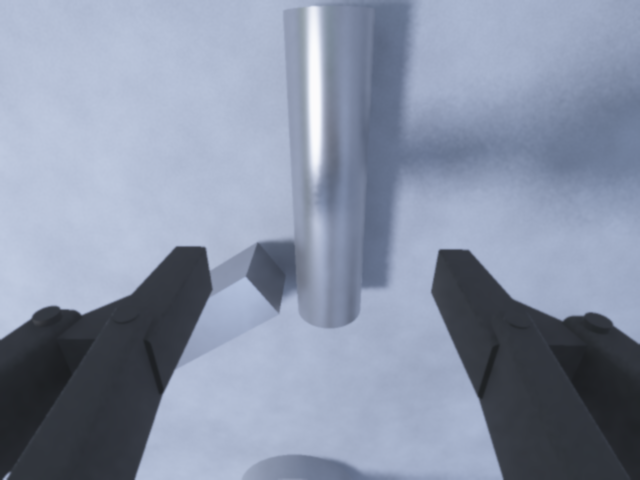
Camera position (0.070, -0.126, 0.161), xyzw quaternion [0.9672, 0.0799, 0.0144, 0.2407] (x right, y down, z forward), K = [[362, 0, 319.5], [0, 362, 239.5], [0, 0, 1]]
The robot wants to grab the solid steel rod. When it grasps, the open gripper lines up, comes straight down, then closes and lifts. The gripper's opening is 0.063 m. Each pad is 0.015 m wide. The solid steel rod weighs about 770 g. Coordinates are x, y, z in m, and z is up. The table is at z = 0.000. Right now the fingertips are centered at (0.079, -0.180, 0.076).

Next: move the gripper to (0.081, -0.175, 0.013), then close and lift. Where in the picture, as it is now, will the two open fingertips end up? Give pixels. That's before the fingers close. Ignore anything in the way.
(257, 181) and (404, 183)

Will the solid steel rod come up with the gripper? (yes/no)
yes

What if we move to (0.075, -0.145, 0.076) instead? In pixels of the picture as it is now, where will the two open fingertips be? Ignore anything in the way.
(197, 143) and (466, 145)

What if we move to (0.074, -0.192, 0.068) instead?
(199, 285) and (400, 288)

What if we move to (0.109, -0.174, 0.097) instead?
(318, 317) and (599, 320)

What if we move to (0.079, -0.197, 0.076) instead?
(208, 316) and (417, 318)
